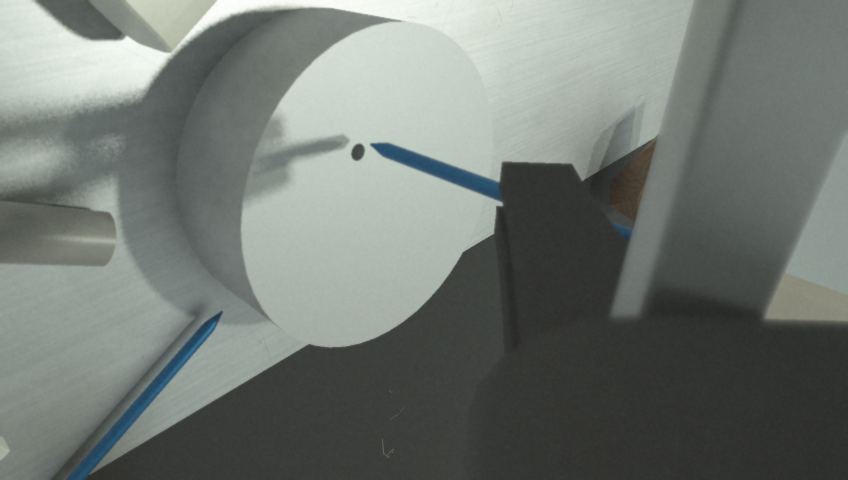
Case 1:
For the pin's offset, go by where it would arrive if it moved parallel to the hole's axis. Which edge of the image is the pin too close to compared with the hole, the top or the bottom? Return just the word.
top
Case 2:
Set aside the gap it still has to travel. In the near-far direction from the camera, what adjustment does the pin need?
Move it farther from the camera.
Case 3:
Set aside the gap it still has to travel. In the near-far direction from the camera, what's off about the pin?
It's too near the camera.
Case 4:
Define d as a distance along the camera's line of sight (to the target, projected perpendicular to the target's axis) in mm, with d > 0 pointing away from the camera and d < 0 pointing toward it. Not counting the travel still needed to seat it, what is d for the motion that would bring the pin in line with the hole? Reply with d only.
2.0
